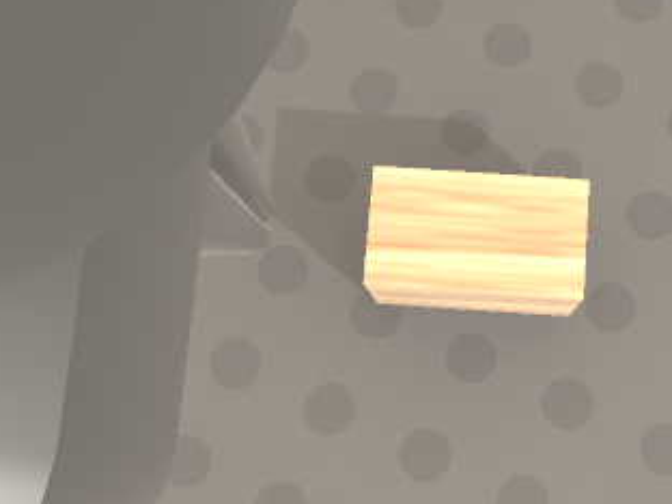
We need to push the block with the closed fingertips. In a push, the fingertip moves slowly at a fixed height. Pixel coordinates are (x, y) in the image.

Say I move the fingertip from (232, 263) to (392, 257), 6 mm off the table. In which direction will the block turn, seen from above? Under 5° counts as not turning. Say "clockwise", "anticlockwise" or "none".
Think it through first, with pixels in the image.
In the image, it goes mostly right.
The center of mass is at (476, 245). Projected to the push's height, it's at (476, 252).
The push's line passes through the center of mass.
Pushing right, through the center of mass, slides it with almost no turn.
Answer: none
